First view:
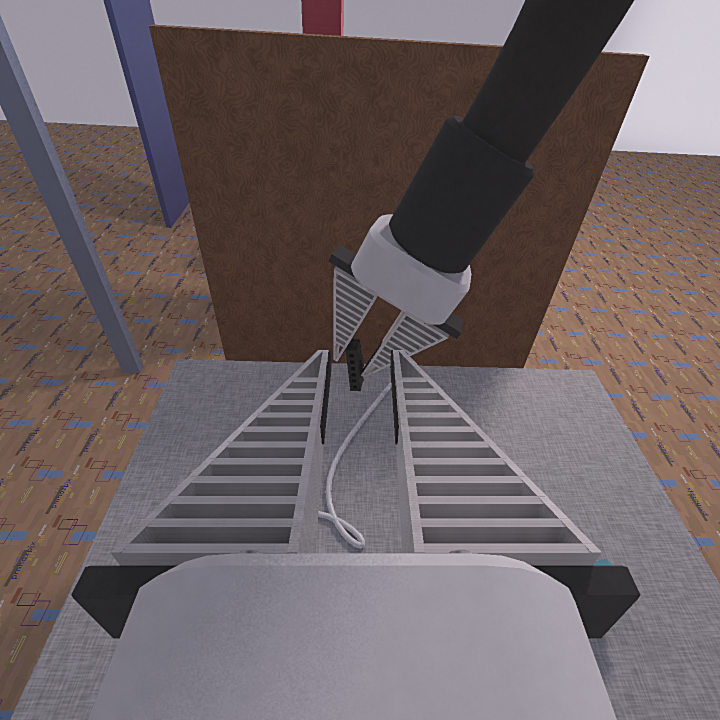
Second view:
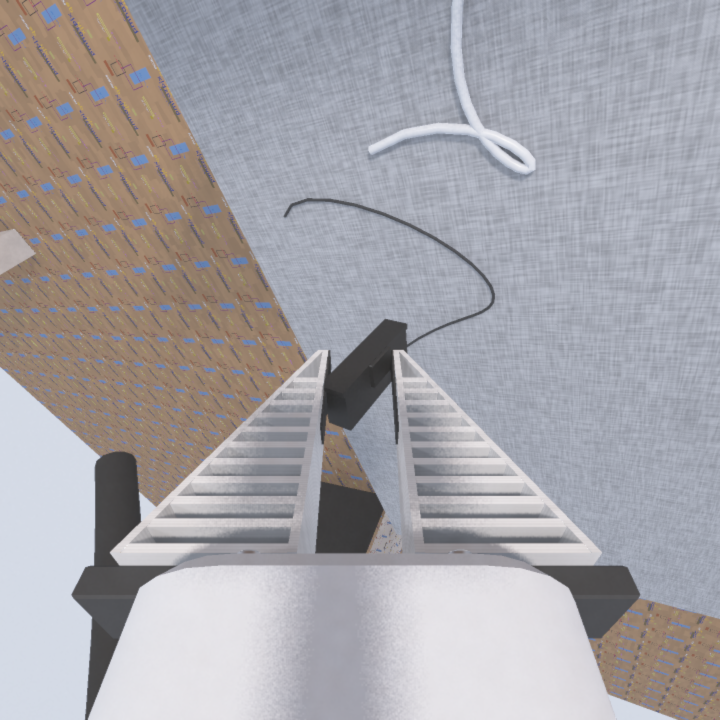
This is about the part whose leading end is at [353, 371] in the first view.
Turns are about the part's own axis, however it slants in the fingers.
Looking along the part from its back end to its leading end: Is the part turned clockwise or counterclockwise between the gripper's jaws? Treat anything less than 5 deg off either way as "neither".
clockwise
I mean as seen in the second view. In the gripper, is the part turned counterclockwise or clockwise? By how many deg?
clockwise, 31 deg
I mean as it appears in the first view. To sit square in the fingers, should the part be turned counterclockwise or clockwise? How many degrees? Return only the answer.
clockwise, 31 deg
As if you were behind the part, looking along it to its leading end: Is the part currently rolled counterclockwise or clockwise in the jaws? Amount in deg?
clockwise, 31 deg
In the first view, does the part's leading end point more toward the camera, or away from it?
toward
